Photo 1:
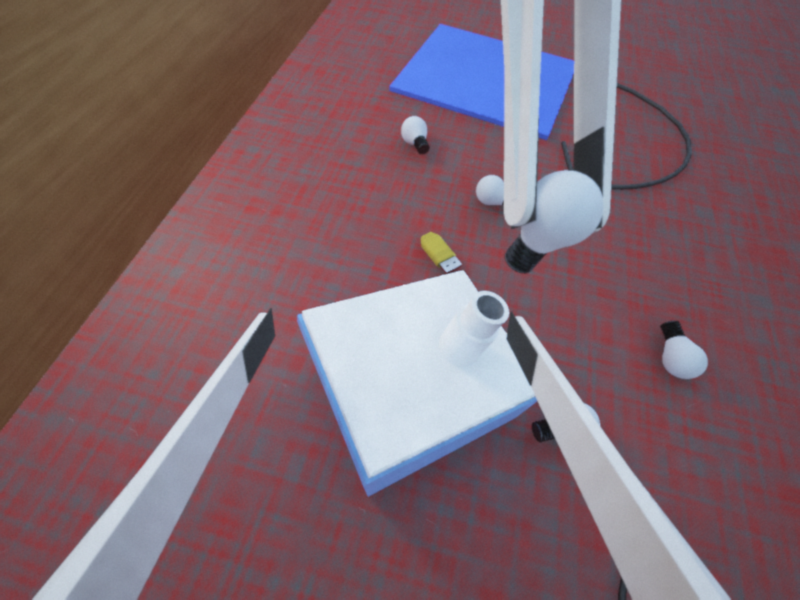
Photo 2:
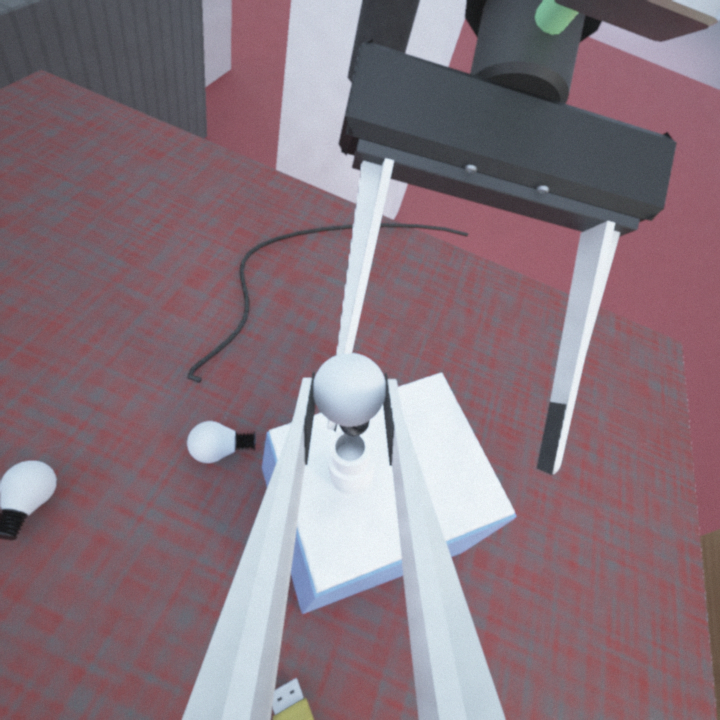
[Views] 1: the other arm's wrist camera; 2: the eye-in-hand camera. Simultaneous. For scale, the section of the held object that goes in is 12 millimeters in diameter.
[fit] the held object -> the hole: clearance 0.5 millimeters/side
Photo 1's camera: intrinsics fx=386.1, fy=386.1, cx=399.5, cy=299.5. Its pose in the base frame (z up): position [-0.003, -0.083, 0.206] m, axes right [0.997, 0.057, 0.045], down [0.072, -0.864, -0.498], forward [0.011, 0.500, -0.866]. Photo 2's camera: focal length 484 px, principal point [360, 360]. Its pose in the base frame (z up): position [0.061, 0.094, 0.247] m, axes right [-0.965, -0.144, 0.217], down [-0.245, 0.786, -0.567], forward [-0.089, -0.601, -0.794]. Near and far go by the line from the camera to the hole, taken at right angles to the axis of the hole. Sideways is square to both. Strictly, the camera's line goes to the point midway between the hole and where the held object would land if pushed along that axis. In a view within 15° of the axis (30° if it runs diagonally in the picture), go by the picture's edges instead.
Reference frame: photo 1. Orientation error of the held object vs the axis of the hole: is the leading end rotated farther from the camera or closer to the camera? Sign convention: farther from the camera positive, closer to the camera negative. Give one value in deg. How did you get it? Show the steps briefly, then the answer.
If it were straight, the held object would be seen about 52° from end-on
It's seen about 54° from end-on
Its back end leans 54 - 52 = 2° farther from the camera, so its leading end points closer to the camera
=> -2

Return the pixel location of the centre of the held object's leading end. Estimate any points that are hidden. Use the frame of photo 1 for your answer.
[517, 262]

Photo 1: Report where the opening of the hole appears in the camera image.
[490, 307]

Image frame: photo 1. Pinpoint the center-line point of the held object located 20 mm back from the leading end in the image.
[549, 223]

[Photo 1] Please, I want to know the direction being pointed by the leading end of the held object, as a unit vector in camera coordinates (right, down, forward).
[-0.30, 0.56, 0.77]

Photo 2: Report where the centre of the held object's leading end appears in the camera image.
[354, 422]

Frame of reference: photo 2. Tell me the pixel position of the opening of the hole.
[350, 446]

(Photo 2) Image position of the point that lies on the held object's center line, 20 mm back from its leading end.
[350, 398]

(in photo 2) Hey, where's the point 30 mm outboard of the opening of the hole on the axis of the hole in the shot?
[348, 417]

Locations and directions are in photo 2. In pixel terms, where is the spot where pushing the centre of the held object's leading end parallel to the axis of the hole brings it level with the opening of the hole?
[355, 449]

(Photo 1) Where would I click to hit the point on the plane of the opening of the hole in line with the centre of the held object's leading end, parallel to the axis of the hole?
[485, 304]

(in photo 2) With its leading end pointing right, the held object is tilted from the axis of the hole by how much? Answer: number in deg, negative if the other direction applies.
+3

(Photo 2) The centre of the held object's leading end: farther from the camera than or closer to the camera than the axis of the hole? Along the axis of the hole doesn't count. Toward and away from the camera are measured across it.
Closer

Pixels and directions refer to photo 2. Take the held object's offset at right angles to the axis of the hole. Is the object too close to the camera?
Yes.
